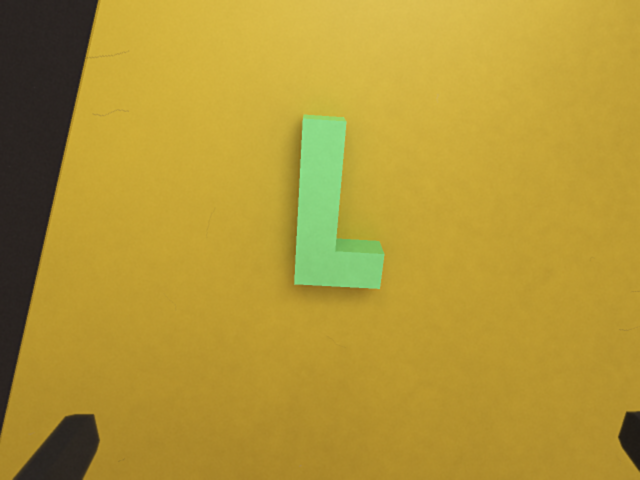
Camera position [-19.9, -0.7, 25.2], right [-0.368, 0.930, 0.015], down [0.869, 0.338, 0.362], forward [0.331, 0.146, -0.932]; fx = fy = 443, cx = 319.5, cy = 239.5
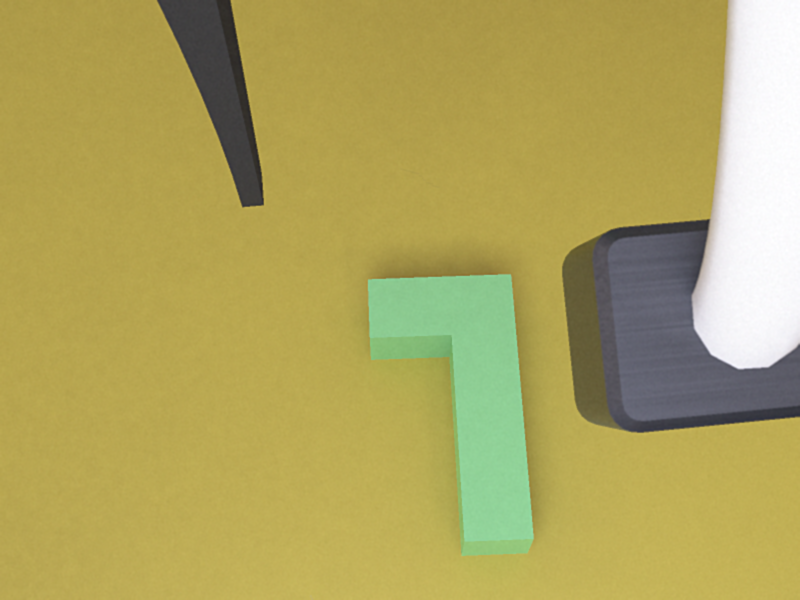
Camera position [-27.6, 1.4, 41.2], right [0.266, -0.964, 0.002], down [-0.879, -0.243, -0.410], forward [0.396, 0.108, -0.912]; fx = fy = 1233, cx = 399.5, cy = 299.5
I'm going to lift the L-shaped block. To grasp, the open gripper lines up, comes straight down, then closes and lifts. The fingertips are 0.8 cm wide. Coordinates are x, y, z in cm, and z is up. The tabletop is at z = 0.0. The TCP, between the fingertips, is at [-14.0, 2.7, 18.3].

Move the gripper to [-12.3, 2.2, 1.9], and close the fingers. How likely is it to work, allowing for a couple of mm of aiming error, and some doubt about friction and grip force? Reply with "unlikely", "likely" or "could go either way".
could go either way

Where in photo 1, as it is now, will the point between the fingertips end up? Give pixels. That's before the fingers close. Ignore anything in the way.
[311, 224]

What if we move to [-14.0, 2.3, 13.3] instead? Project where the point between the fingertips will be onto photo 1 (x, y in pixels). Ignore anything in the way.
[334, 300]

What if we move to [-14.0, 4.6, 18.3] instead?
[446, 451]

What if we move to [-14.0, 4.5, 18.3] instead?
[442, 450]

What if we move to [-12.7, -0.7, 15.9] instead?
[209, 357]

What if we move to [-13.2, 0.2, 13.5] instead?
[258, 304]
